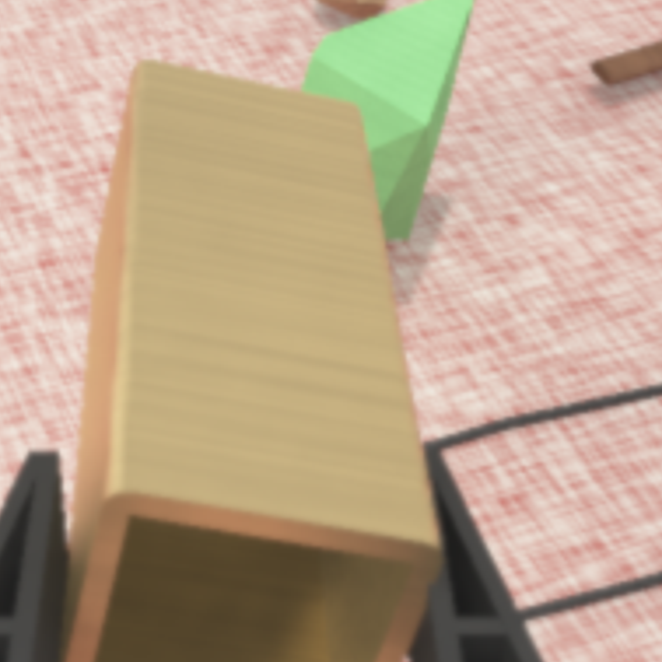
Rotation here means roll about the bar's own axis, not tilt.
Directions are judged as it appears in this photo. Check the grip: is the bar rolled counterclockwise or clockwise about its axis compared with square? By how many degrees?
clockwise, 13°
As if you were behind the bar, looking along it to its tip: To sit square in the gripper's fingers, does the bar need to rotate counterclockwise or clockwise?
counterclockwise
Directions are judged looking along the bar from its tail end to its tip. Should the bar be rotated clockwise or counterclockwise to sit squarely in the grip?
counterclockwise
